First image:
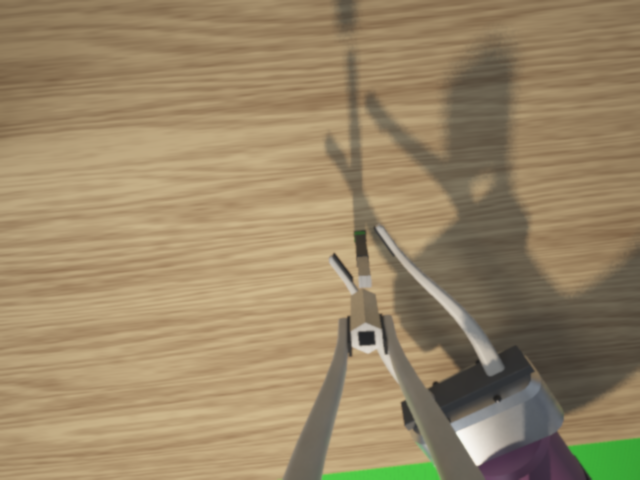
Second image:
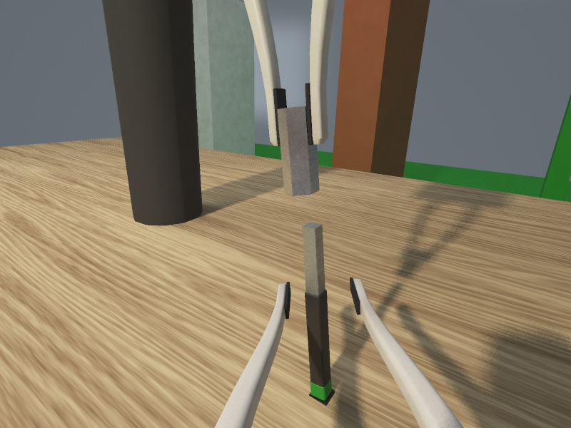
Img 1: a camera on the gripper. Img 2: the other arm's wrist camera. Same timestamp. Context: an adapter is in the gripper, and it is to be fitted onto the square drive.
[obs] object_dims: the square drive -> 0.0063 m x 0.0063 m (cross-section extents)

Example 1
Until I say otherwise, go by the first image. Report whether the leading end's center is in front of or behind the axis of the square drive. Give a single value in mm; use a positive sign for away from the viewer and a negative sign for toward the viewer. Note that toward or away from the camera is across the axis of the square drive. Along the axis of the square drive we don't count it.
+3.5

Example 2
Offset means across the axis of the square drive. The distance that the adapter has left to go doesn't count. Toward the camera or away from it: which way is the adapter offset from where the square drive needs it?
Away

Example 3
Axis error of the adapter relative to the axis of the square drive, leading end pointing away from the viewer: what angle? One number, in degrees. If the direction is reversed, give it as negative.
-1
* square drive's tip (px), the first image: (365, 281)
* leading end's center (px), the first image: (363, 301)
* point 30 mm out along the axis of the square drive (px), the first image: (368, 309)
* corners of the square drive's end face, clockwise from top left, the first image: (358, 276), (371, 275), (371, 287), (359, 287)
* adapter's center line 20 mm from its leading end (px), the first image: (365, 323)
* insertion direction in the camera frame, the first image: [0.08, -0.28, 0.96]
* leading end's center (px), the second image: (301, 192)
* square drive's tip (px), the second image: (312, 225)
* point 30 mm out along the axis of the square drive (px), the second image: (307, 150)
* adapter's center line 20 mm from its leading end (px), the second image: (298, 139)
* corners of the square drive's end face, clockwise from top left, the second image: (301, 226), (309, 222), (322, 224), (315, 228)
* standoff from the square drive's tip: 14.5 mm
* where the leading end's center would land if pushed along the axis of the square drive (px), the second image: (304, 227)
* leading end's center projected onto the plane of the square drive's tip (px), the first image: (362, 288)
